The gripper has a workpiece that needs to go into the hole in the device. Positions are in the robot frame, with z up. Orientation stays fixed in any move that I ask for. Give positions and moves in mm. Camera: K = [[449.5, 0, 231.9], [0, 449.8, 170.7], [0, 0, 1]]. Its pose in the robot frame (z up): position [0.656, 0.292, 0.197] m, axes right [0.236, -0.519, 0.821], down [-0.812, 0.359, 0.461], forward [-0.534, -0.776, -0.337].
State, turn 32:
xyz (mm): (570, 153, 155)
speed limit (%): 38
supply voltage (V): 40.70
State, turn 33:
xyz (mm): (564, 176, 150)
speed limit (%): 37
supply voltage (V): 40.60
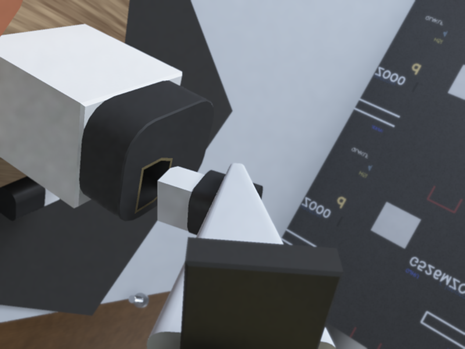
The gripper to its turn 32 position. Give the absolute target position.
(570, 153, 155)
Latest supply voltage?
40.60 V
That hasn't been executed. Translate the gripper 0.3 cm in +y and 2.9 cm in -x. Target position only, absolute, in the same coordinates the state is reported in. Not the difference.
(535, 179, 150)
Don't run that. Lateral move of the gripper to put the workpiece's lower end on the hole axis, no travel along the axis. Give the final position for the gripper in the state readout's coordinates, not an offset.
(564, 176, 150)
